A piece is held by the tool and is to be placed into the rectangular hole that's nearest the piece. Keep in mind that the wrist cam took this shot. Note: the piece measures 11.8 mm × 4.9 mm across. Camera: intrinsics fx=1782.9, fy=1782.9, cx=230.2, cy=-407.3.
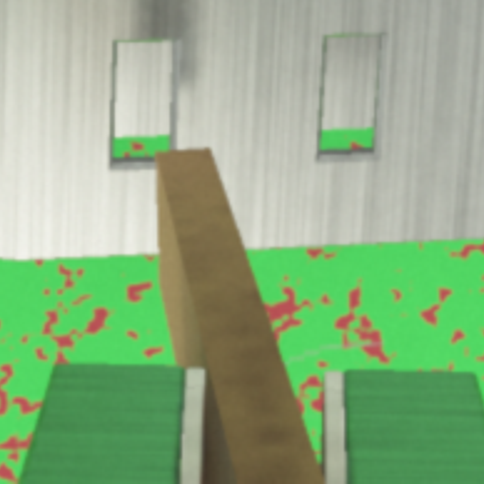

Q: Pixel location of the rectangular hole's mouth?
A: (144, 105)
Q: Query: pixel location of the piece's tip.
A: (184, 215)
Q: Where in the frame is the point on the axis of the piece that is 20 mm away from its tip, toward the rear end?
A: (210, 310)
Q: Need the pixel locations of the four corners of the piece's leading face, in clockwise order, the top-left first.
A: (155, 151), (210, 147), (214, 278), (158, 283)
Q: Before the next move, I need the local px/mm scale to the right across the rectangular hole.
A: 10.6
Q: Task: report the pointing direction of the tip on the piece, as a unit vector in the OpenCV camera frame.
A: [-0.12, -0.02, 0.99]
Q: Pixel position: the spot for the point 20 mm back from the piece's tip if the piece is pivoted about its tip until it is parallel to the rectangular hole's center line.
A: (218, 350)
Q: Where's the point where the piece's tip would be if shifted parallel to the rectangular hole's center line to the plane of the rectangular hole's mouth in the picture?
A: (166, 143)
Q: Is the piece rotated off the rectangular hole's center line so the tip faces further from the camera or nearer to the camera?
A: further
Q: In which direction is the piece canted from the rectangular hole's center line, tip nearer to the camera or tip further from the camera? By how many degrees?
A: 10 degrees further
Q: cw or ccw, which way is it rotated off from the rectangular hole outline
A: ccw
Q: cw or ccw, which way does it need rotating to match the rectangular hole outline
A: cw
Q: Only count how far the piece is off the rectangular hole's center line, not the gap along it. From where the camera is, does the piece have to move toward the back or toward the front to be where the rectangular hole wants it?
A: front
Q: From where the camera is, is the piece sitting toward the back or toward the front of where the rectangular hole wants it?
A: back
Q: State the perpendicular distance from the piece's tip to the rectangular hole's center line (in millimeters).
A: 4.6
